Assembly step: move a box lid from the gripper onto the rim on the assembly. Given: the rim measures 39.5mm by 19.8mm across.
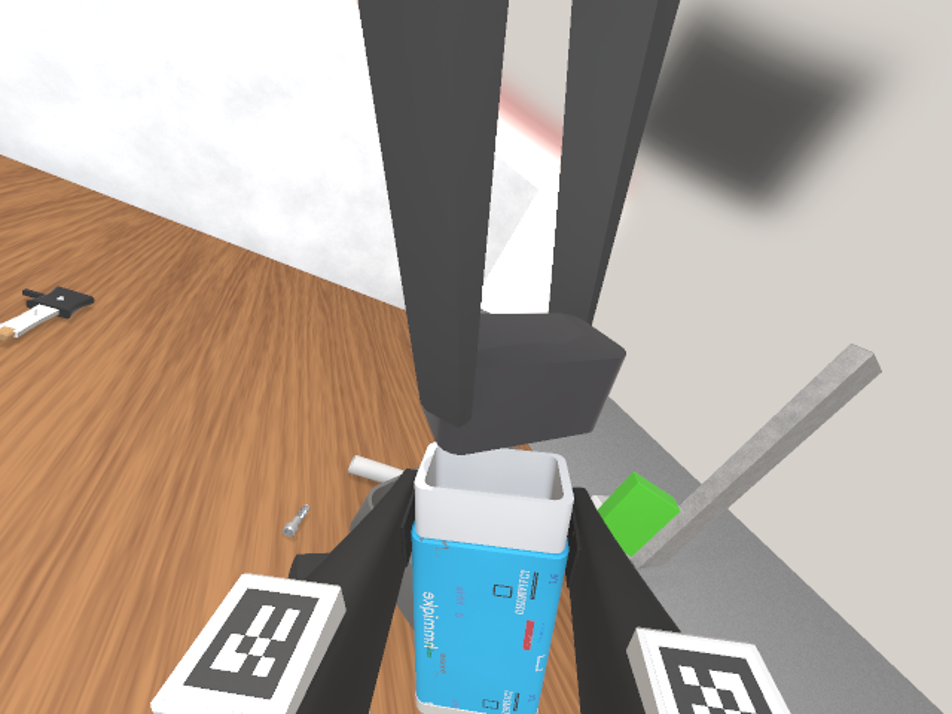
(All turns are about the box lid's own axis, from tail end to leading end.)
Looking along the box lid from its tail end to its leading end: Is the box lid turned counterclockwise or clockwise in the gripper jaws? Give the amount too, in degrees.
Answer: Clockwise, 26 degrees
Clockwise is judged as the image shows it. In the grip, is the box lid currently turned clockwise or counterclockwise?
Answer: Clockwise
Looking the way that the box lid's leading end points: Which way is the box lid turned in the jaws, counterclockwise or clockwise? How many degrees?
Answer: Clockwise, 26 degrees
